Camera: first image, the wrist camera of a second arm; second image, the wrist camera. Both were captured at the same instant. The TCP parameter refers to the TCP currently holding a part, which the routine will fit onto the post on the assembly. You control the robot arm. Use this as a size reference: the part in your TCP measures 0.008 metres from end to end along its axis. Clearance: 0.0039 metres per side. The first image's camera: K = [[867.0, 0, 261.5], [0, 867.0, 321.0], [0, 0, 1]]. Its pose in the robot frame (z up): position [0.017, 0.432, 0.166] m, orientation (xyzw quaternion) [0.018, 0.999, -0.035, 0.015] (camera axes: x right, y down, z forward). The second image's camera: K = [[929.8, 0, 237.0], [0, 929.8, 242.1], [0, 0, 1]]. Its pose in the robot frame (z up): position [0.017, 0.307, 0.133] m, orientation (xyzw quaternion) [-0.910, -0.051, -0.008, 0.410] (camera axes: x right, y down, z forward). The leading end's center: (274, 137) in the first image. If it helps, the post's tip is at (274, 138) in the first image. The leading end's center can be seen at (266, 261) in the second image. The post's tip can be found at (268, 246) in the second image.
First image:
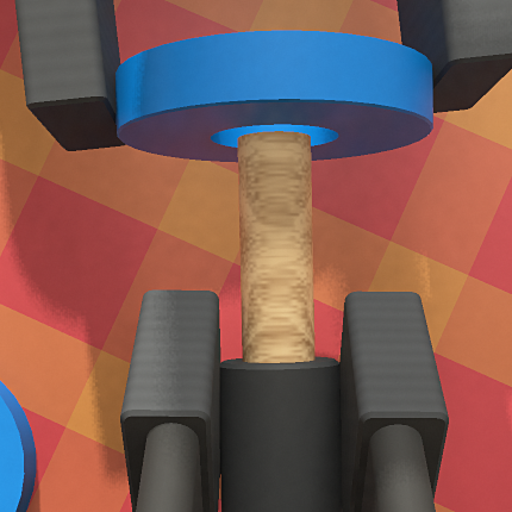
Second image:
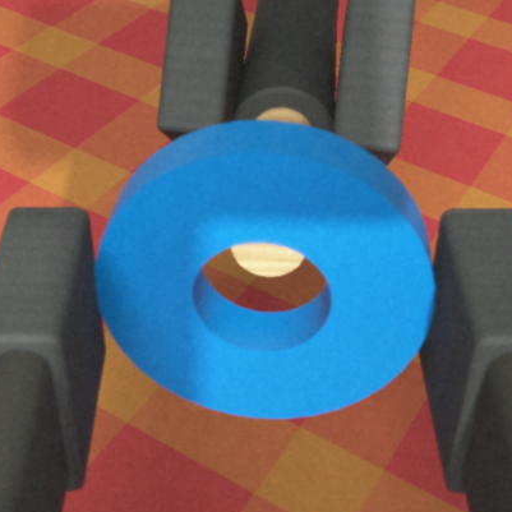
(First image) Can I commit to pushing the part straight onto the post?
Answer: Yes. It's lined up and straight, so push it straight on.
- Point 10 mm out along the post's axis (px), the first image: (272, 64)
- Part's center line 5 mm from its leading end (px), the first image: (273, 101)
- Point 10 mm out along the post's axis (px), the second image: (262, 293)
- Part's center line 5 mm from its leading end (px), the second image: (263, 284)
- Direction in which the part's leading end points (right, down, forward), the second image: [0.10, -0.58, 0.81]
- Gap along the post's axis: 0.5 mm
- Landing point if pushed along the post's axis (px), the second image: (266, 259)
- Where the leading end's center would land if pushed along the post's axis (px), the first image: (274, 141)
